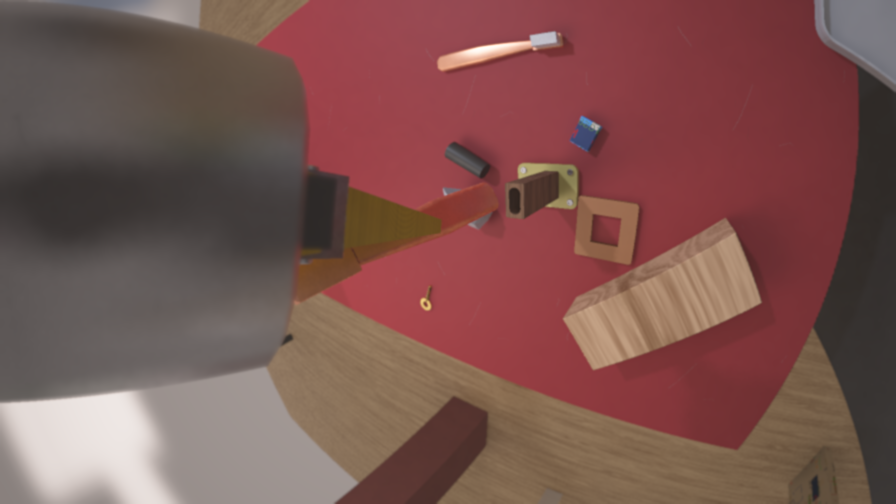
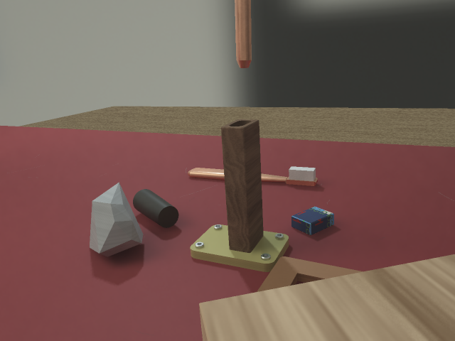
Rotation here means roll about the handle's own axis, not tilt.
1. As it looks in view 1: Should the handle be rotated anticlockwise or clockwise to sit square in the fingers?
clockwise
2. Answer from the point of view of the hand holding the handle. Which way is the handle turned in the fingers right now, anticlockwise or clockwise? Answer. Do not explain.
anticlockwise
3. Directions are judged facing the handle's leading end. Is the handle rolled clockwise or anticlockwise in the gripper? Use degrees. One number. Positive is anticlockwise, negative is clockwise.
-27
